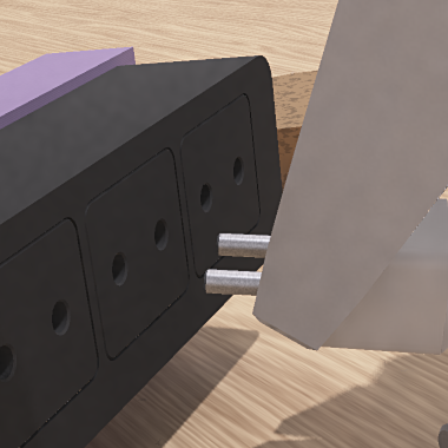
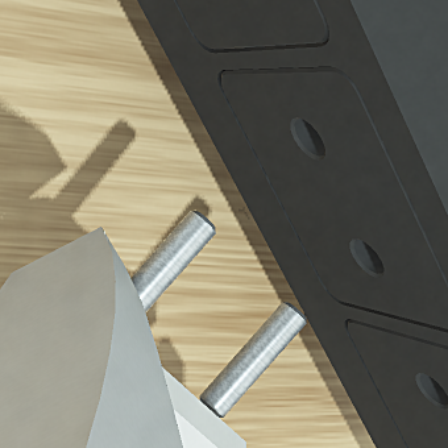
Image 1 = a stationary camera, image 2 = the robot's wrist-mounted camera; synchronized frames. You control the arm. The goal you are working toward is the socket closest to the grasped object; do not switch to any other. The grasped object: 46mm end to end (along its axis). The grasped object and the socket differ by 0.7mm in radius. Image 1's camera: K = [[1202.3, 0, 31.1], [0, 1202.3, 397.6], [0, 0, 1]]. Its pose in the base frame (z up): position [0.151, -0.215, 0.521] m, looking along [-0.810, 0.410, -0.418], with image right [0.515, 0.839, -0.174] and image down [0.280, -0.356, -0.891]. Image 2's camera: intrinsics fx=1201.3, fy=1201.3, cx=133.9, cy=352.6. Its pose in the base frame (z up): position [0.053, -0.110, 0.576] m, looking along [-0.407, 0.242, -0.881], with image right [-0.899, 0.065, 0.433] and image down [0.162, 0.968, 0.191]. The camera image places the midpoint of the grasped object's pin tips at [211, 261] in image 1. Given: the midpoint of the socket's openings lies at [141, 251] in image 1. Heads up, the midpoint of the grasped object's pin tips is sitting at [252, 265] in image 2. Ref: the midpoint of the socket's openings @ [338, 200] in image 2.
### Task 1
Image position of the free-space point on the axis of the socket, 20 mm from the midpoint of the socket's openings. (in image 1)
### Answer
[236, 252]
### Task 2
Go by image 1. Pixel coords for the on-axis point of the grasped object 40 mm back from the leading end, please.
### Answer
[428, 273]
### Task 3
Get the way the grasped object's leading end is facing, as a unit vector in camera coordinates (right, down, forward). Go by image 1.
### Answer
[-0.97, -0.08, 0.24]
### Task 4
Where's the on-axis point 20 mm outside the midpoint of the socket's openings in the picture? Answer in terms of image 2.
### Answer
[225, 288]
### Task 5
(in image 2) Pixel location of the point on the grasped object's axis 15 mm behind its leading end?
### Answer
[176, 351]
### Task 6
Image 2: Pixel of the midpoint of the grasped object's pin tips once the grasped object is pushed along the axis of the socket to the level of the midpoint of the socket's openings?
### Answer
[330, 204]
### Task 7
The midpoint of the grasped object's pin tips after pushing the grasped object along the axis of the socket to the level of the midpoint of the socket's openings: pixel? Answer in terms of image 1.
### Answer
[144, 260]
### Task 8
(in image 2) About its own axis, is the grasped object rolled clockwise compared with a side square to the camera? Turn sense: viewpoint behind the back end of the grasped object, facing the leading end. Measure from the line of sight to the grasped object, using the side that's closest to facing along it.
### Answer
Yes
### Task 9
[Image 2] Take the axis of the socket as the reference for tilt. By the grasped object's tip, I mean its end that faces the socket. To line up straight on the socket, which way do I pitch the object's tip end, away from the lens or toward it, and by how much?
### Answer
Away from the lens, 14°
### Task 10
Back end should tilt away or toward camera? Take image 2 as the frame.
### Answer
toward
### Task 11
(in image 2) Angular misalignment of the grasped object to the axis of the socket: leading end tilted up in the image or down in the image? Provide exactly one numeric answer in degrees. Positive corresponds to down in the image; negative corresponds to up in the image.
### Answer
-10
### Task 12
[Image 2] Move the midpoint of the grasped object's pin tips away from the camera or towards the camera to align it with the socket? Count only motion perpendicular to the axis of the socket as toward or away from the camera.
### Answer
Towards
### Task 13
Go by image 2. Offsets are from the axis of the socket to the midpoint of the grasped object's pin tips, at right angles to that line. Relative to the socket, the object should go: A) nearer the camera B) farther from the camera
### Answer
A
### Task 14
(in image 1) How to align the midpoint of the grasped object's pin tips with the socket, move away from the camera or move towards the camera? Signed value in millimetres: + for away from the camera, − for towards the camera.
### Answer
-1.7
